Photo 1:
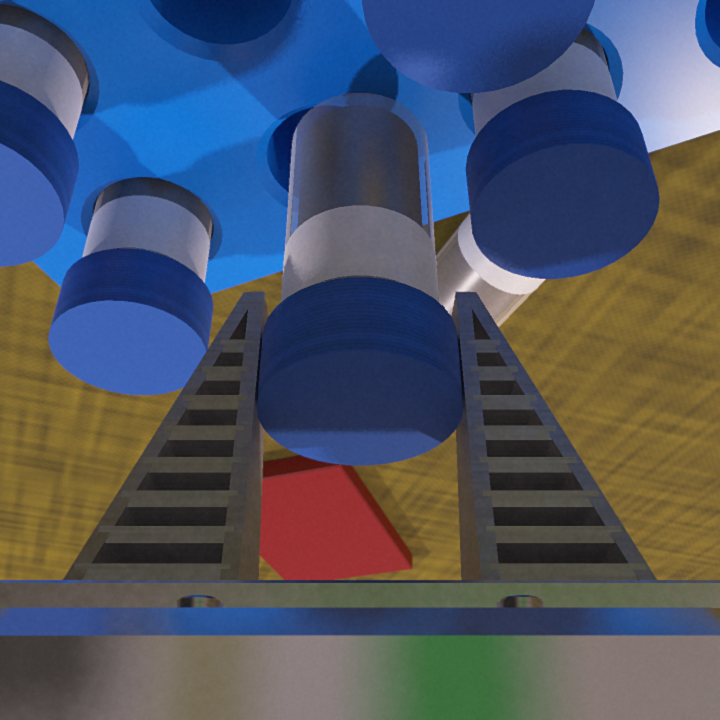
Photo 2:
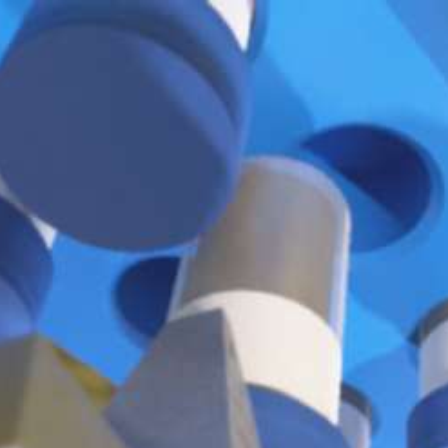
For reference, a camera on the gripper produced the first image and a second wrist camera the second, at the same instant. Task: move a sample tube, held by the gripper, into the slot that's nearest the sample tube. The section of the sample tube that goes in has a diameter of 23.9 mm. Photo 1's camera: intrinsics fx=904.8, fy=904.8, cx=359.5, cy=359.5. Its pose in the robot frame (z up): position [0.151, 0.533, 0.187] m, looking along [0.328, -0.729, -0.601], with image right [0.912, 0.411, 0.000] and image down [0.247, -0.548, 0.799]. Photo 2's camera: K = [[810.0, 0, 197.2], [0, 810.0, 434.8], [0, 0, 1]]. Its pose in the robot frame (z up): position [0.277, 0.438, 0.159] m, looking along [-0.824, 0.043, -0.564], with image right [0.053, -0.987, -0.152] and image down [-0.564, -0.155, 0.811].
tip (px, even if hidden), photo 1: (359, 145)
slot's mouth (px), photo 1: (330, 165)
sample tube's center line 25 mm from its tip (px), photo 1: (359, 248)
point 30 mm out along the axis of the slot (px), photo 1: (327, 282)
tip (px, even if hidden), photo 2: (271, 218)
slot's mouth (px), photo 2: (350, 203)
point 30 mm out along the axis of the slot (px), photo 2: (340, 344)
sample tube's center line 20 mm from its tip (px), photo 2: (256, 313)
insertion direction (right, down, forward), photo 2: [0.15, -0.81, 0.56]
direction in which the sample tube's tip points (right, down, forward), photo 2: [0.15, -0.81, 0.56]
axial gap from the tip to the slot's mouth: 7 mm
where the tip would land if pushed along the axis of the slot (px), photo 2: (275, 188)
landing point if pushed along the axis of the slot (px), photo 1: (359, 119)
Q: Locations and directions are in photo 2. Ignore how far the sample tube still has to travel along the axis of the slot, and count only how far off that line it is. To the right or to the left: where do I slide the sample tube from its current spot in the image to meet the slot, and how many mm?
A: To the right, 12 mm
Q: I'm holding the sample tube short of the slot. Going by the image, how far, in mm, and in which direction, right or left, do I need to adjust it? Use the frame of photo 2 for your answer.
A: 12 mm, right
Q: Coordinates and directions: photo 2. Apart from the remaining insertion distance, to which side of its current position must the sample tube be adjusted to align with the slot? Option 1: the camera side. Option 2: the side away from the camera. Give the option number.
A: 2
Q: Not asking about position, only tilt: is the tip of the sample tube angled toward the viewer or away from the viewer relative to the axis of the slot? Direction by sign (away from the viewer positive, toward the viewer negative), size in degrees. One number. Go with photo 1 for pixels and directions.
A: 0.0
